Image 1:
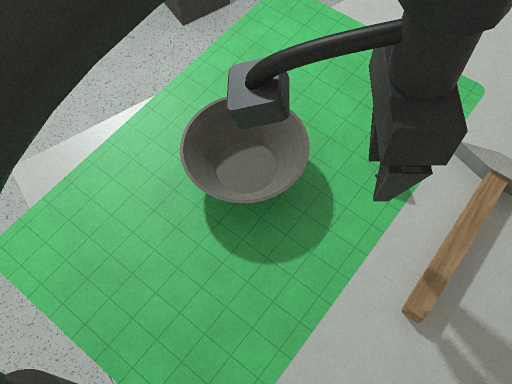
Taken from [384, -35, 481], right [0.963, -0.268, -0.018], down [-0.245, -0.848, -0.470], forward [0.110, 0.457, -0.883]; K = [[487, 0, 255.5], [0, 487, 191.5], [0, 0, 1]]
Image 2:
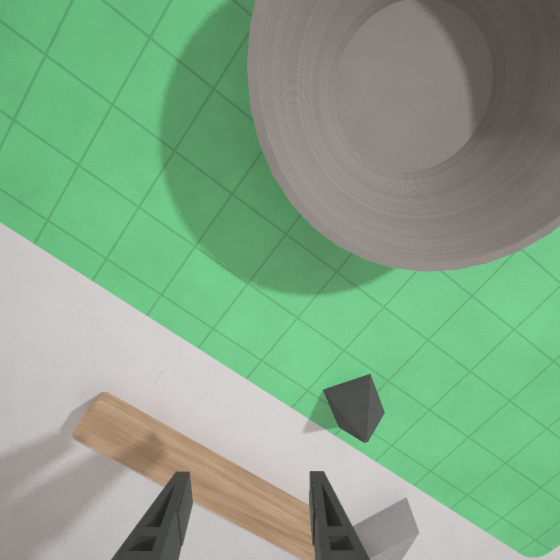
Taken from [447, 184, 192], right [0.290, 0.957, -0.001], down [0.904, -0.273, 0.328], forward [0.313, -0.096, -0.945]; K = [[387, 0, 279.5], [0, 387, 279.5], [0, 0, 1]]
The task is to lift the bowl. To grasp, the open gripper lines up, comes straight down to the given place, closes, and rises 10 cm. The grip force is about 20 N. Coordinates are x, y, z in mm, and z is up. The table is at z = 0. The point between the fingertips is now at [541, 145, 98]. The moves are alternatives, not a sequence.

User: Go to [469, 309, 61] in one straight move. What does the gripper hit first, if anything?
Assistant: Nothing

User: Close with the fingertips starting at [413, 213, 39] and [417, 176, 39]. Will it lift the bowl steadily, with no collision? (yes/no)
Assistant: no
